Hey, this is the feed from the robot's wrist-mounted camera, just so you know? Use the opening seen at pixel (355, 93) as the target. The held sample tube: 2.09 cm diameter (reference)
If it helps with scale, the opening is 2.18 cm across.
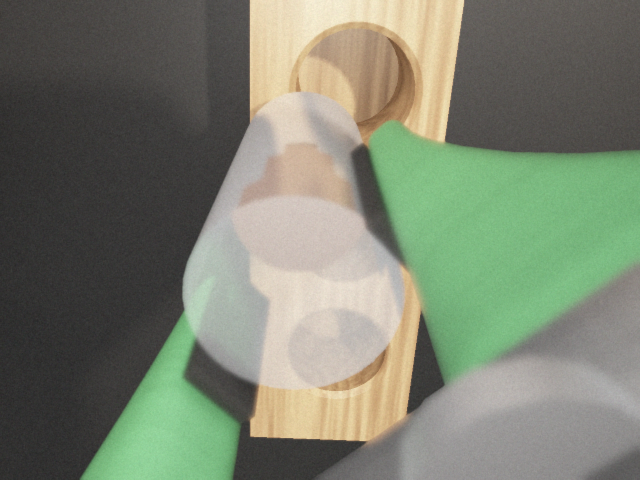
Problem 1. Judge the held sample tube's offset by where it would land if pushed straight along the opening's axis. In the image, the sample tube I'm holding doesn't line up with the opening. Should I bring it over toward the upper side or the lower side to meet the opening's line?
upper
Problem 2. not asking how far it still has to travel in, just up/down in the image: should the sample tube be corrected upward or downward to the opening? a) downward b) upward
b
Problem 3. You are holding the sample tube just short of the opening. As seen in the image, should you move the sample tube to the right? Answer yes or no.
Yes
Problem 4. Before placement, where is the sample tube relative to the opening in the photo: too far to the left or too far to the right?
It's too far to the left.
